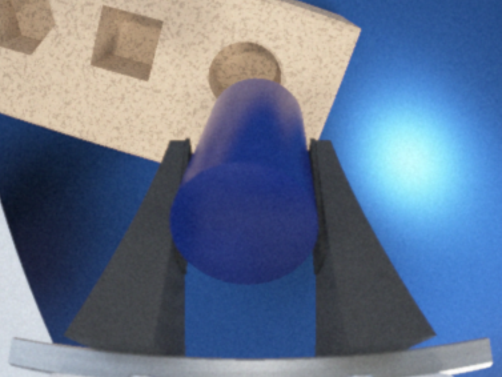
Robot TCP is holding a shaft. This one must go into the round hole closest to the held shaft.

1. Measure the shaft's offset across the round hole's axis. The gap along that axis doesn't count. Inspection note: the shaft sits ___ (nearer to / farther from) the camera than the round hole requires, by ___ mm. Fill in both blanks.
Farther from, 2.3 mm

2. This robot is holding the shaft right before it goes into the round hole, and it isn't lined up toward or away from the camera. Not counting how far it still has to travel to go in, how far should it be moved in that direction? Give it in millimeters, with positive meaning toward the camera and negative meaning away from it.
+2.3 mm

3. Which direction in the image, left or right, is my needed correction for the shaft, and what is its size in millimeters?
Left, 3.9 mm

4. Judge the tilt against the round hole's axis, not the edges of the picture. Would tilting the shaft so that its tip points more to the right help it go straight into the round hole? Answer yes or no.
no
